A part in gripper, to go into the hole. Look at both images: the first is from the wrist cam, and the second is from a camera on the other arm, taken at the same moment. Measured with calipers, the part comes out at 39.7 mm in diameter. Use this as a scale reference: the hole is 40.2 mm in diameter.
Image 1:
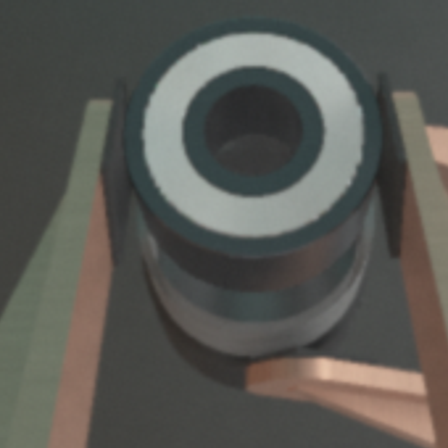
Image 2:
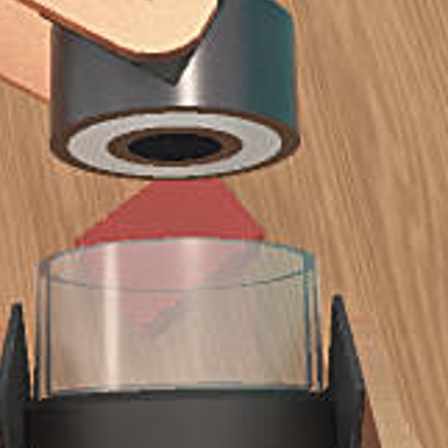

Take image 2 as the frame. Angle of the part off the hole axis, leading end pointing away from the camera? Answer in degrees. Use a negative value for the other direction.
0
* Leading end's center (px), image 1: [254, 175]
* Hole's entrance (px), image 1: [256, 213]
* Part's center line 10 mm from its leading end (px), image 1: [253, 152]
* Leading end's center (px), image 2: [175, 147]
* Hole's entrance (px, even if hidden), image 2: [176, 267]
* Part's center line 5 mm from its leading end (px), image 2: [174, 117]
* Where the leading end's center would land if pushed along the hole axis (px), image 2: [177, 268]
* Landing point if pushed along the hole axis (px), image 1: [255, 212]
